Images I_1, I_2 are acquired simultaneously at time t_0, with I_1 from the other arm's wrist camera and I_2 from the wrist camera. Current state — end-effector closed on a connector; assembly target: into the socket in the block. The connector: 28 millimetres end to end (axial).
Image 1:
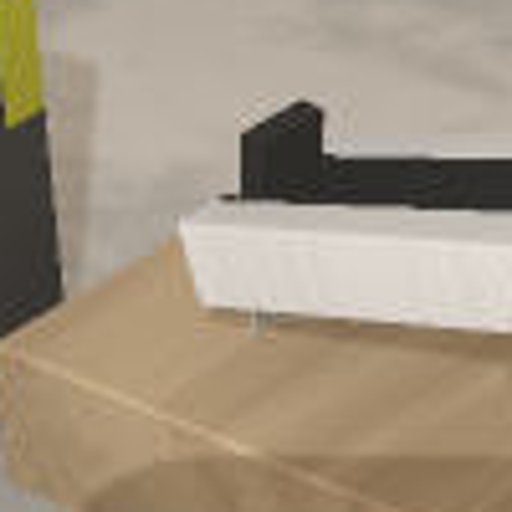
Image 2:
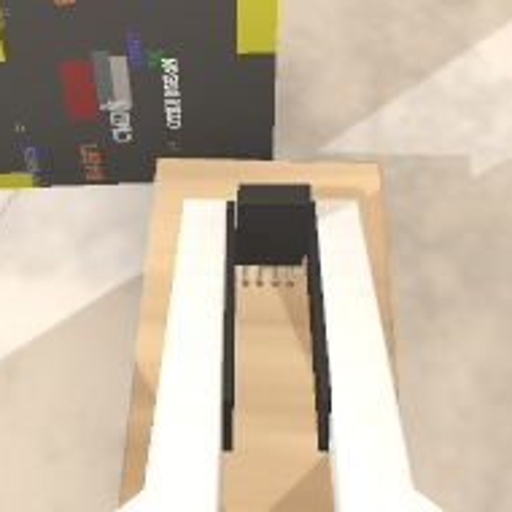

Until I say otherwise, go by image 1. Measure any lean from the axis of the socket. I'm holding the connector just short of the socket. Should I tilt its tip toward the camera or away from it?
Toward the camera.
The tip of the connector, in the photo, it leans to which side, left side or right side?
left
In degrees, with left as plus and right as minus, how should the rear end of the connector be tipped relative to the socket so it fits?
+4.5°
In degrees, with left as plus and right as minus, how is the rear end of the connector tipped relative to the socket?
-4.5°
